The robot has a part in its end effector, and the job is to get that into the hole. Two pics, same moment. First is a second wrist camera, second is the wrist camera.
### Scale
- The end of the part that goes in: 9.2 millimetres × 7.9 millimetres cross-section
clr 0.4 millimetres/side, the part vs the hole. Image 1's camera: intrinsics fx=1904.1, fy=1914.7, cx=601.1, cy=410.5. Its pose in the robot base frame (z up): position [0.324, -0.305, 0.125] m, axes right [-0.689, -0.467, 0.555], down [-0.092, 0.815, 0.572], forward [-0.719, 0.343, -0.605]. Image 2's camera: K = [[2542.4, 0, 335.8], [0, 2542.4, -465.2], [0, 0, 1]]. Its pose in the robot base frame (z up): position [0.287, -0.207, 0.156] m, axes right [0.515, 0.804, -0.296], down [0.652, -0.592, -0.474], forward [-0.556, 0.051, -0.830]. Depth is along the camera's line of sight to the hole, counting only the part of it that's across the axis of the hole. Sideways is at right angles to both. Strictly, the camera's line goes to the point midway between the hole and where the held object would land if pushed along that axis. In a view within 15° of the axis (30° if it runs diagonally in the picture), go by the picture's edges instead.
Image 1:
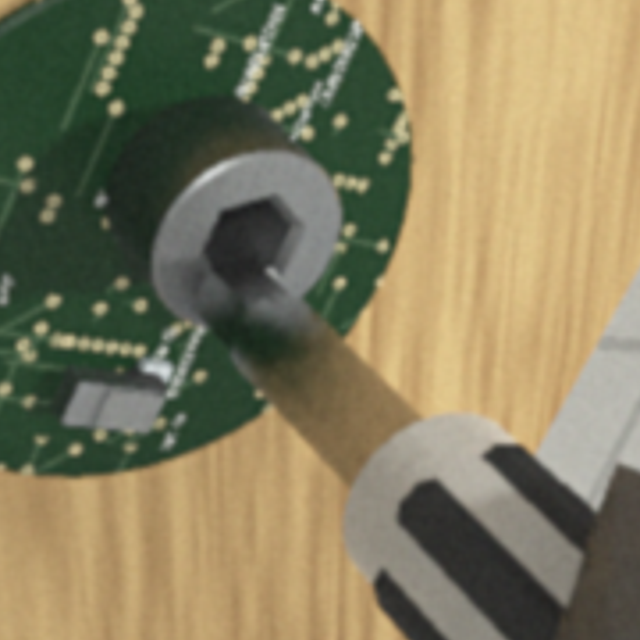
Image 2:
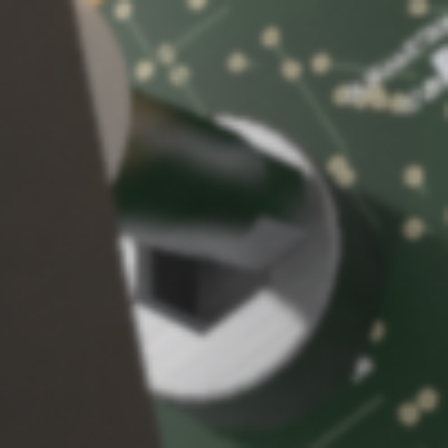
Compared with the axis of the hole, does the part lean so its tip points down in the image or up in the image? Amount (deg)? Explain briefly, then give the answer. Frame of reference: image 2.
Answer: Tip at (258,207)
20 mm back along its center line: (146,169)
If it were straight, that would be at (161,130)
The difference has a component of 36.6 px down in the image
At about 14.93 px/mm, that's 36.6 / 14.93 = 2.5 mm
Its tail end leans asin(2.5 / 20) = 7° that way, so its tip points up in the image
So: up, 7°
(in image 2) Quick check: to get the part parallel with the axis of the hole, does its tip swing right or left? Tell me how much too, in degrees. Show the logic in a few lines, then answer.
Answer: Tip at (258,207)
20 mm back along its center line: (146,169)
If it were straight, that would be at (161,130)
The difference has a component of 15.2 px left
At about 14.21 px/mm, that's 15.2 / 14.21 = 1.1 mm
Its tail end leans asin(1.1 / 20) = 3° that way, so its tip points right
So: left, 3°
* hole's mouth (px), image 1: (251,244)
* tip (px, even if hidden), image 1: (231,293)
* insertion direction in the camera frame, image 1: [-0.55, -0.57, 0.60]
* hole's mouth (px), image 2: (201,252)
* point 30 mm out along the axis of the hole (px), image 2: (39,139)
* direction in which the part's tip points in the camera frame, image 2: [0.34, 0.36, 0.87]
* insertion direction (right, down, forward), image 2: [0.30, 0.47, 0.83]
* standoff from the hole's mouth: 0.6 mm
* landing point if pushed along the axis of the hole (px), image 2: (261,209)
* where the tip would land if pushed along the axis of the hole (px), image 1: (228,290)
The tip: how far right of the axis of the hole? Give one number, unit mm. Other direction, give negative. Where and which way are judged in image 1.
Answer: -4.6
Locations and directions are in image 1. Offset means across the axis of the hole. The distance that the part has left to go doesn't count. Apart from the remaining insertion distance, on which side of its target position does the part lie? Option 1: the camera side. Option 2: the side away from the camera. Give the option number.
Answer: 2
